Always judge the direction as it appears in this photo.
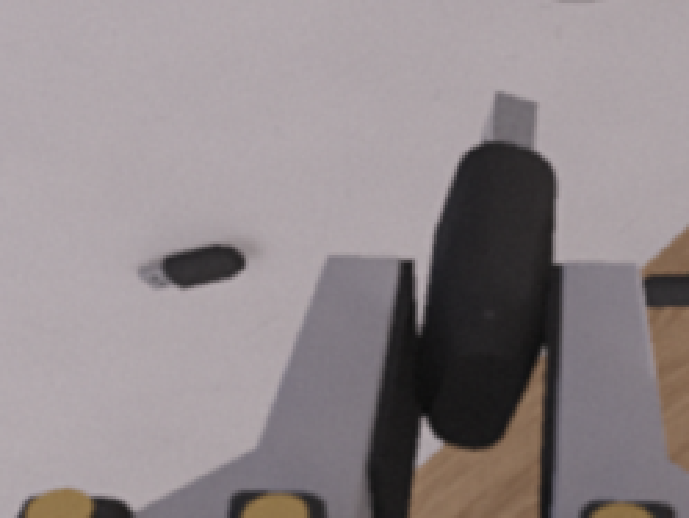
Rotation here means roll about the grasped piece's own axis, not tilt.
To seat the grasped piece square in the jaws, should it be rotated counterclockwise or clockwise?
counterclockwise
